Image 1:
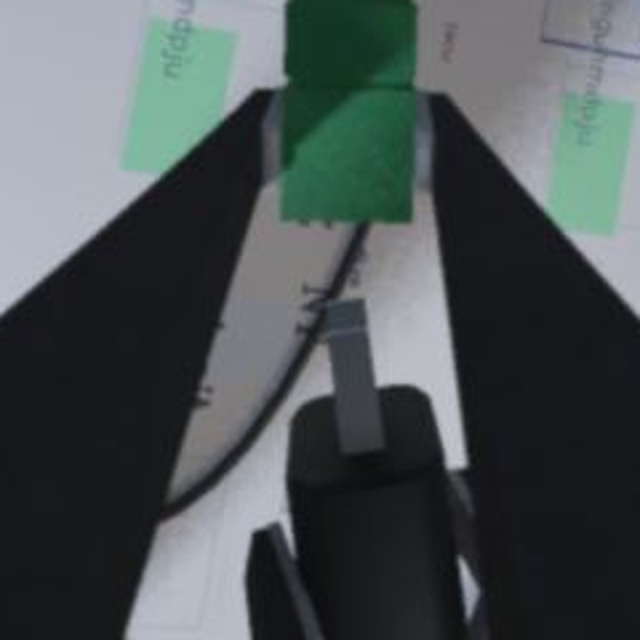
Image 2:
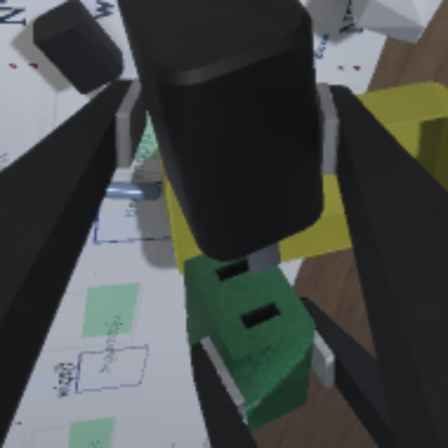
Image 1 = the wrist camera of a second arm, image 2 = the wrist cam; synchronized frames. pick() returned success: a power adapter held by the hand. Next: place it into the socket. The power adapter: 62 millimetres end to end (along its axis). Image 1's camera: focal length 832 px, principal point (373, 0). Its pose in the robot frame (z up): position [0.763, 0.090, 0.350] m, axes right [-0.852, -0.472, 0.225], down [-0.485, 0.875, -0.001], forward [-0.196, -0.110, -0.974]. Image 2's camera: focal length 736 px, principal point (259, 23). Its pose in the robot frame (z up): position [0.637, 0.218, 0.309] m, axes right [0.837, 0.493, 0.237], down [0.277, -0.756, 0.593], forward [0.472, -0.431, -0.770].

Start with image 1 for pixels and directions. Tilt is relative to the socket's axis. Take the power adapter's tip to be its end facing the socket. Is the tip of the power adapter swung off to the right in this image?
No.

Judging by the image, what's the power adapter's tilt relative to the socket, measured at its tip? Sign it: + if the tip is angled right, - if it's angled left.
-9°

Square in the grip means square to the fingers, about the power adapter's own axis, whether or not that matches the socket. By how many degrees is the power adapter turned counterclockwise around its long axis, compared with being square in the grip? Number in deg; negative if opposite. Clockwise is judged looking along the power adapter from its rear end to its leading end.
24

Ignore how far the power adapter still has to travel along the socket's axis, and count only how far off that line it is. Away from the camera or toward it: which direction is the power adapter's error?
Toward the camera.

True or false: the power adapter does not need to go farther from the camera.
False

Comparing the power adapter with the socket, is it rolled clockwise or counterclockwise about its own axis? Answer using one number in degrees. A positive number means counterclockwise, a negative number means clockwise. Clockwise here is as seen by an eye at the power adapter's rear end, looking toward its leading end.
-3
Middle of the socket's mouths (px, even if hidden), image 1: (349, 196)
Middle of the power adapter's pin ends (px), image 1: (346, 314)
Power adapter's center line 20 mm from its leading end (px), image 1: (363, 440)
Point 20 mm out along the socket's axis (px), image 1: (346, 320)
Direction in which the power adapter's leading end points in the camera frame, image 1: [-0.13, -0.99, -0.01]
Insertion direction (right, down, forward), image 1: [0.02, -1.00, -0.04]
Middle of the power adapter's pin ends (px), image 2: (252, 242)
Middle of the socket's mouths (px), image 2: (246, 291)
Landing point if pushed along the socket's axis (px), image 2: (250, 298)
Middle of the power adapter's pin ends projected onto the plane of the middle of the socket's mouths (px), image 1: (349, 199)
